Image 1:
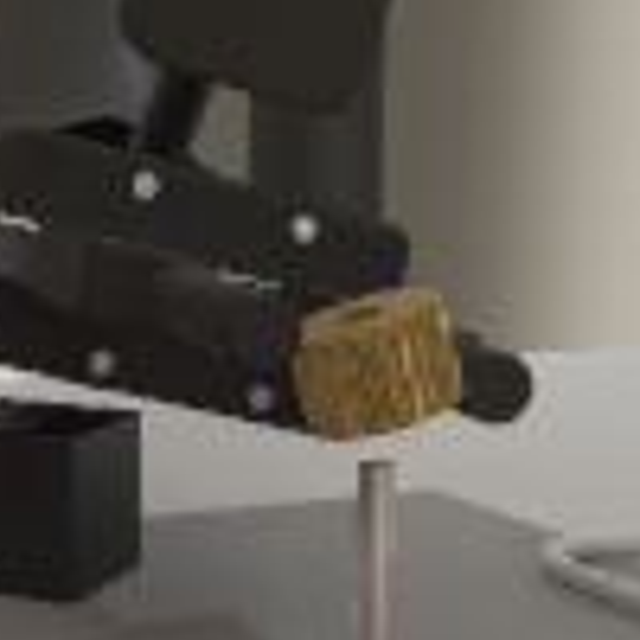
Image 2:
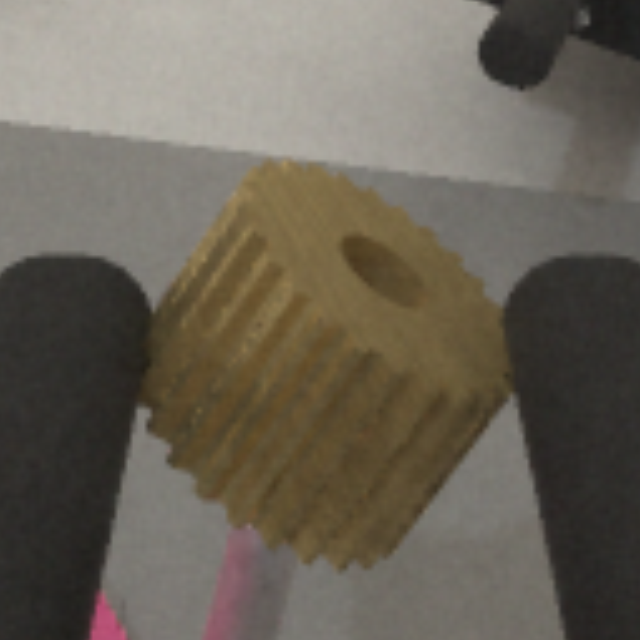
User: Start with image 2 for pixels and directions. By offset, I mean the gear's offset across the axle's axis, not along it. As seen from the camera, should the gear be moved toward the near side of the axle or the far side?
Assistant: far

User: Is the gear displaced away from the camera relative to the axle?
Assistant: No

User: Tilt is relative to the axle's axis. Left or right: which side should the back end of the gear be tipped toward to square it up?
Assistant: Left

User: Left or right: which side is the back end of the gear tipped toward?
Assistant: Right

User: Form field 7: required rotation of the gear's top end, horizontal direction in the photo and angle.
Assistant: Left, 19°

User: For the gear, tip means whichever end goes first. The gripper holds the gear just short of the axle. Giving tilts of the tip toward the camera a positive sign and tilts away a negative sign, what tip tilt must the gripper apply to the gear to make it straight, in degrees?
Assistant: -3°

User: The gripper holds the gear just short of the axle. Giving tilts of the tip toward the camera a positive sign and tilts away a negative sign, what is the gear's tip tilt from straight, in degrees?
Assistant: +3°

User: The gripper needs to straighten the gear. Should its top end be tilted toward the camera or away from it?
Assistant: toward

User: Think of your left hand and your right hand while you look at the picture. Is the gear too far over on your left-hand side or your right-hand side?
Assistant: It's too far over on the left-hand side.

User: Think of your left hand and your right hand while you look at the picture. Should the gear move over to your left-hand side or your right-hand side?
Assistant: It should move over to the right-hand side.

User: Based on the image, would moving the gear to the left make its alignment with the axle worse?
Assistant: Yes
